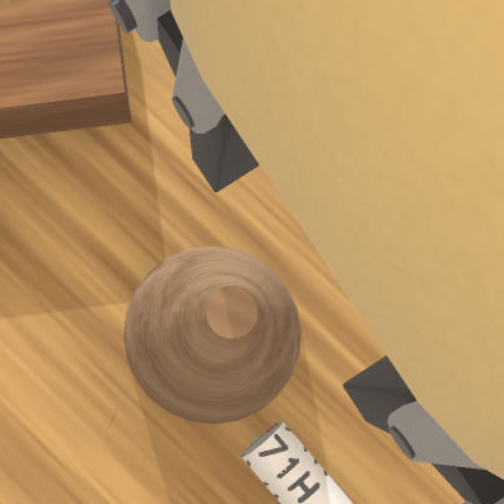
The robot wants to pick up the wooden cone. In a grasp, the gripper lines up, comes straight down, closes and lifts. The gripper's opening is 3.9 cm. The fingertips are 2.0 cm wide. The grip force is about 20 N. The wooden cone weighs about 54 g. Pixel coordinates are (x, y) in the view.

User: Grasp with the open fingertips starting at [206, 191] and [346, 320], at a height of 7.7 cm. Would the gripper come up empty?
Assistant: Yes.
